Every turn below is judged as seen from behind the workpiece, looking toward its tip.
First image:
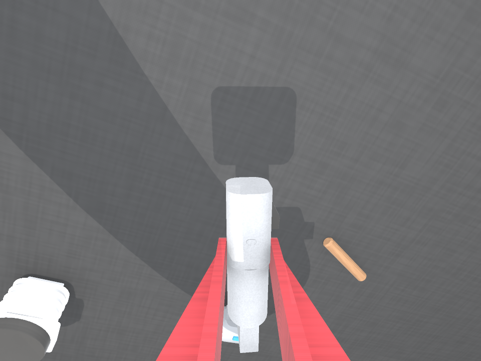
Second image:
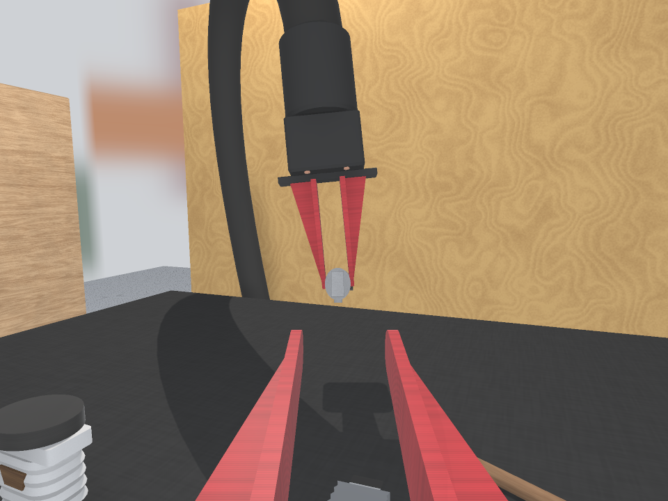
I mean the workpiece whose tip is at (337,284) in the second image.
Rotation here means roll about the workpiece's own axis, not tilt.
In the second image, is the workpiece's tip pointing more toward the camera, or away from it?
Toward
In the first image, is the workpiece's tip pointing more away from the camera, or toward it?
Away
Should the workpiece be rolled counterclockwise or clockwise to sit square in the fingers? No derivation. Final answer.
Clockwise
